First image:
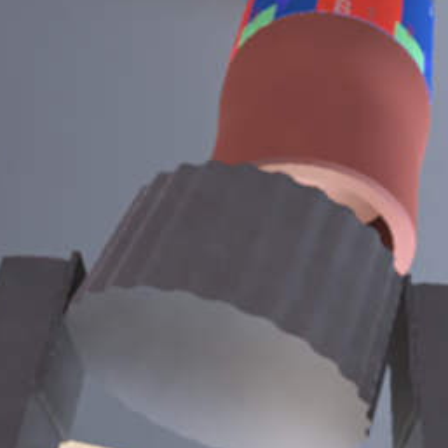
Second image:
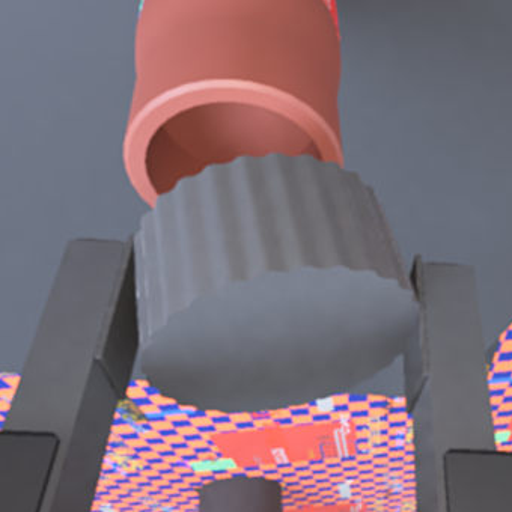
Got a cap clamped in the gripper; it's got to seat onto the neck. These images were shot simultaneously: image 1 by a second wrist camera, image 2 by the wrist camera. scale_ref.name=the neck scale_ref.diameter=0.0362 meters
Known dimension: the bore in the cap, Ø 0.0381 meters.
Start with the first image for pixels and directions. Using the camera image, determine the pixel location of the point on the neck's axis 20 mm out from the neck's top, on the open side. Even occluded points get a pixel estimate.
(287,347)

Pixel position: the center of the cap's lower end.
(266,271)

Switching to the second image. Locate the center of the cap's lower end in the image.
(265,248)

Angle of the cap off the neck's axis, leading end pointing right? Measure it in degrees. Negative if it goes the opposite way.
-10

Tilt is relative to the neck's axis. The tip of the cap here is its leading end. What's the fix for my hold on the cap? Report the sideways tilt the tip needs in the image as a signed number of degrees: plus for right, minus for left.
10°

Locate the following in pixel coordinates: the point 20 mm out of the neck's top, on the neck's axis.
(233,269)

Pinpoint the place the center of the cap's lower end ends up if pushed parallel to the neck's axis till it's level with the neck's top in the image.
(265,199)

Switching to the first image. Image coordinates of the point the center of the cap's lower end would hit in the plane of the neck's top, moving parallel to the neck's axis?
(277,215)

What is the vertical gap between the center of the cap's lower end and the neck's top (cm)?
1.12 cm

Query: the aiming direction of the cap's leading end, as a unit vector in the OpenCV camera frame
[0.26, -0.80, 0.55]

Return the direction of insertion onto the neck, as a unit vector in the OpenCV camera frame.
[0.09, -0.83, 0.55]

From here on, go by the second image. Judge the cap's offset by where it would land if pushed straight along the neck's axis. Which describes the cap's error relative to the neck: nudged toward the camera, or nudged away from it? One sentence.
It's nudged away from the camera.

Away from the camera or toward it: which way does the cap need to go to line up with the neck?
toward

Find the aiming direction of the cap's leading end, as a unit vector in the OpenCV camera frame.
[-0.25, -0.82, 0.52]

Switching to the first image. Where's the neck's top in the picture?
(304,244)

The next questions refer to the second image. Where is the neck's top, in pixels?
(237,174)

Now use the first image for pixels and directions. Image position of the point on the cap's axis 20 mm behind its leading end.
(217,386)
